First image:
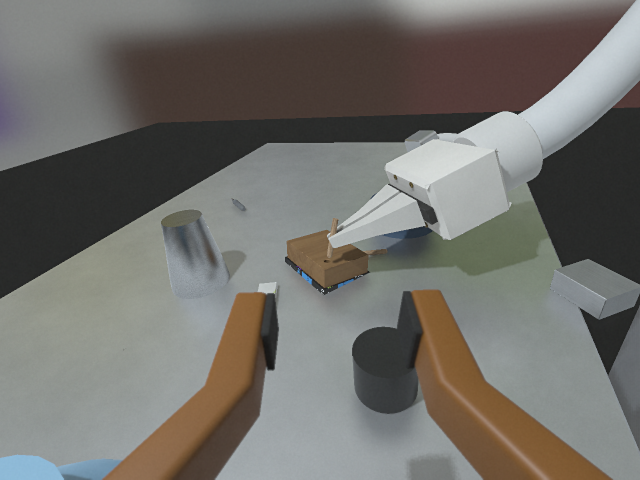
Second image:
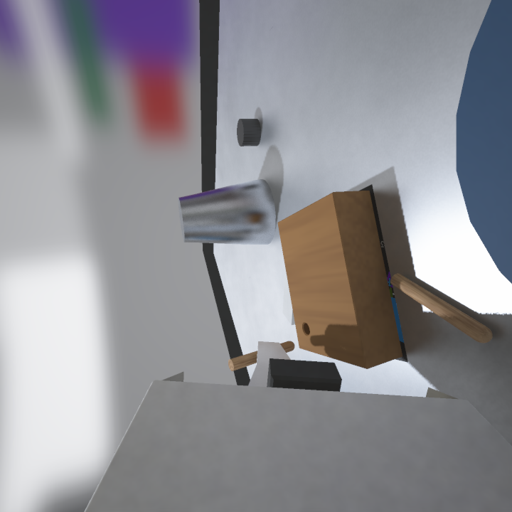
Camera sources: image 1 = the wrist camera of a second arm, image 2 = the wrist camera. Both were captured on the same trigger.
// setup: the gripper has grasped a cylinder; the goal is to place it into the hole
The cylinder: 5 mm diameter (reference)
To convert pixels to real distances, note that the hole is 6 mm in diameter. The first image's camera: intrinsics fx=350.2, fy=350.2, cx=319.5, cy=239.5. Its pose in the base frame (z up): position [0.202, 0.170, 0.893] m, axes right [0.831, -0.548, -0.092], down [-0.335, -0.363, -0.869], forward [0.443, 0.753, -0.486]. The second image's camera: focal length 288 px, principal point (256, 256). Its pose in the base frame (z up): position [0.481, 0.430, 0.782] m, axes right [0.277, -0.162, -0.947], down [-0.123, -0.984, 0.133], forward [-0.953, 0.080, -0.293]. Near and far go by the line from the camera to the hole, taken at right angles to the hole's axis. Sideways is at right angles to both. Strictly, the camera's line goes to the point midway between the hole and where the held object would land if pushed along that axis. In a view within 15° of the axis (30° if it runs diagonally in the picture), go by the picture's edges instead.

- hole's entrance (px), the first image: (327, 260)
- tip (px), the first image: (329, 257)
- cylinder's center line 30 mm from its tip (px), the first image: (334, 225)
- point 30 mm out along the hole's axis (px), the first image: (327, 231)
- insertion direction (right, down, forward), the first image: [0.01, 0.90, 0.44]
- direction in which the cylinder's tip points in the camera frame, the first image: [-0.14, 0.93, 0.33]
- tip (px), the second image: (293, 344)
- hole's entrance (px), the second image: (305, 329)
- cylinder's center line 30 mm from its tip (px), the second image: (242, 361)
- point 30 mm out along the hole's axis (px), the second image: (251, 343)
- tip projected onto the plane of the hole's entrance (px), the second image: (305, 341)
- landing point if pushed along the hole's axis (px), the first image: (329, 264)
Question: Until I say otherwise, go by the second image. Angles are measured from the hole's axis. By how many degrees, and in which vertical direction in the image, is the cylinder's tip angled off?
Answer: 2° up
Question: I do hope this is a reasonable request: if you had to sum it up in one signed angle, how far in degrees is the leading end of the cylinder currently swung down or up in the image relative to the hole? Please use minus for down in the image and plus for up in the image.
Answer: +2°
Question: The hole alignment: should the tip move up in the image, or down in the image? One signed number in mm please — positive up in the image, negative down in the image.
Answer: +5.8
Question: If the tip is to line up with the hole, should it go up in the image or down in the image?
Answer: up
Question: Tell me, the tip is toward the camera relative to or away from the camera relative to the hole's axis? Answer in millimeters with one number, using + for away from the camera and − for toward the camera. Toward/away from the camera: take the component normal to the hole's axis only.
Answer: +4.1
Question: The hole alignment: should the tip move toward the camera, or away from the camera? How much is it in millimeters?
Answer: toward, 4.1 mm
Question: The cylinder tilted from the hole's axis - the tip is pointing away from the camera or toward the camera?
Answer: away
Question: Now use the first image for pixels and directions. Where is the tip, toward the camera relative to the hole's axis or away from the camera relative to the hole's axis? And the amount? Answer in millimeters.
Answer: toward, 6.9 mm
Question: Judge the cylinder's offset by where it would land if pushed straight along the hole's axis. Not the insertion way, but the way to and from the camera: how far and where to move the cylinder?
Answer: 6.9 mm farther from the camera
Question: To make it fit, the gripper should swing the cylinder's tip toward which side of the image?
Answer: Right
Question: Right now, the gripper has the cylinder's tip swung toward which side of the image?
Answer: Left
